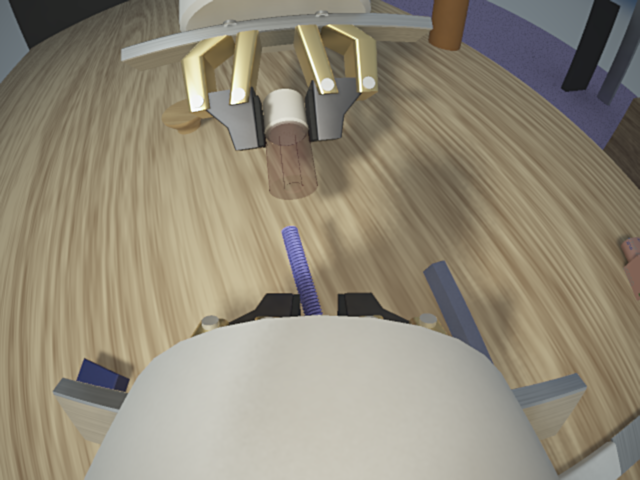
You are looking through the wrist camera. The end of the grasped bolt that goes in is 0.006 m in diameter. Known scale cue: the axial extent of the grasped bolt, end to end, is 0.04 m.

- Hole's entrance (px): (293, 188)
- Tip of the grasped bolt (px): (289, 230)
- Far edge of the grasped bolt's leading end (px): (289, 234)
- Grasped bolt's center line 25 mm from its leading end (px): (308, 297)
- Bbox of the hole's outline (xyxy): [284, 183, 302, 192]
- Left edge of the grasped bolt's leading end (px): (281, 232)
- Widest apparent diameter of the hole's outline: 18 px
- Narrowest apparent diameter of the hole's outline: 9 px
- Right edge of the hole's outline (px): (302, 187)
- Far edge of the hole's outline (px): (294, 192)
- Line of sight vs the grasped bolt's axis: 61°
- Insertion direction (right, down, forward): [-0.15, -0.93, 0.34]
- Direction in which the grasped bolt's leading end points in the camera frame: [-0.28, -0.86, 0.43]
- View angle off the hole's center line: 60°
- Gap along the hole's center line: 14.9 mm
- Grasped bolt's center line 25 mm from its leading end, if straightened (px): (298, 301)
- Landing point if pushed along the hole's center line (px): (284, 192)
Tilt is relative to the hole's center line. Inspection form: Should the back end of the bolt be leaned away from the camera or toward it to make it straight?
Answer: The back end should be leaned 6° away from the camera.
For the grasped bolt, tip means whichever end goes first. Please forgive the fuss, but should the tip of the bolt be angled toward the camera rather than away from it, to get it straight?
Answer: Yes
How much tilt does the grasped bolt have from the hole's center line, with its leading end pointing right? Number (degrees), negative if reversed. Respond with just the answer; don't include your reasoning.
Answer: -8
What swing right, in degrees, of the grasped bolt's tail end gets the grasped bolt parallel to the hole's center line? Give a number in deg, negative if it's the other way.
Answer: -8
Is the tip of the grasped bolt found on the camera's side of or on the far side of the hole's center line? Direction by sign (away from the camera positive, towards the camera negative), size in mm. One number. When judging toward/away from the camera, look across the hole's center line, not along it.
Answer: 2.4
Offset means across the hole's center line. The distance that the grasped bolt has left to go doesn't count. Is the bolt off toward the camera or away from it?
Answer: away
